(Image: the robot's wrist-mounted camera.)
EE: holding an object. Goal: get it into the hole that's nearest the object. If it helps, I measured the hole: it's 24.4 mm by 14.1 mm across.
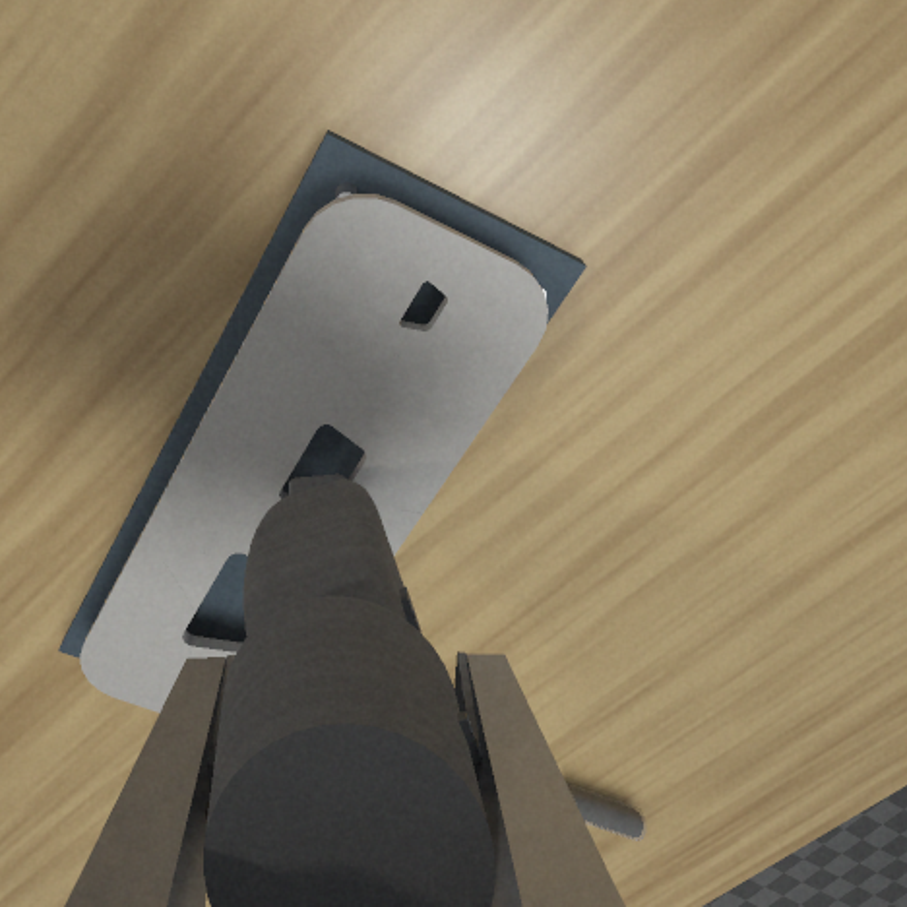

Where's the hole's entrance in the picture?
[325, 471]
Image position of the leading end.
[330, 513]
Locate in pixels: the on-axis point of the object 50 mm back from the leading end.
[343, 713]
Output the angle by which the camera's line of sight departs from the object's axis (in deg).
34 degrees
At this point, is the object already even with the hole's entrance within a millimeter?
no
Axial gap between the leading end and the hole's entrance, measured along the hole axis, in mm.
11.7 mm
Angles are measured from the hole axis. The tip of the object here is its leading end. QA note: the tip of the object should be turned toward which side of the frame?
Right
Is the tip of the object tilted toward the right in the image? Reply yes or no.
no
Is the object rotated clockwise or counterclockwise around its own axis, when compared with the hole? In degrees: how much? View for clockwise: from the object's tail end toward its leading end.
counterclockwise, 44 degrees
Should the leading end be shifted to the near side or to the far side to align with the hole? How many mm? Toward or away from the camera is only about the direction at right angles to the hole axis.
near side, 1.4 mm
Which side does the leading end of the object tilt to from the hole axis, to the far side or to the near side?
far side
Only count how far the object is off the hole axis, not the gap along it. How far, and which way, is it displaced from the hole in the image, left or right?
1.6 mm right
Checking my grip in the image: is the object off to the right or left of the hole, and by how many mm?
Right, 1.6 mm
